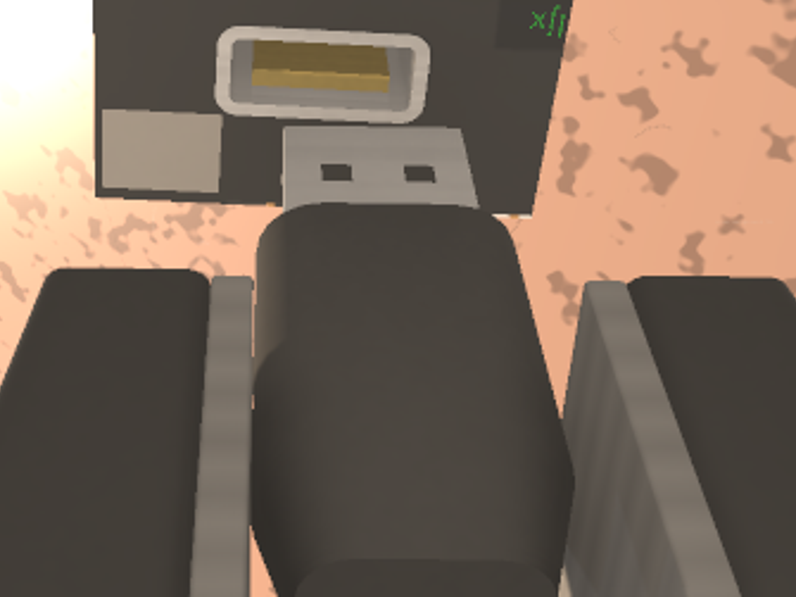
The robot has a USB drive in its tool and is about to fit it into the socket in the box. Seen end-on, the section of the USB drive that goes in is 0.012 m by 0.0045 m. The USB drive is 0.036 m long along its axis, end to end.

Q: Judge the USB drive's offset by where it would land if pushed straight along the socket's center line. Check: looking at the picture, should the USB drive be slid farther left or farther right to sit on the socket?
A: Farther left
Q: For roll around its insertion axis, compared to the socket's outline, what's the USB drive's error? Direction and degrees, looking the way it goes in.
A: Counterclockwise 2°
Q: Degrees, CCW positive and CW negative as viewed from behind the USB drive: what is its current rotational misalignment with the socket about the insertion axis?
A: 2°
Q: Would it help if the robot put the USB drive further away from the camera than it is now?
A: No
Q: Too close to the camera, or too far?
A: Too far.
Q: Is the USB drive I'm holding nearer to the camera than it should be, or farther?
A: It's farther than it should be.
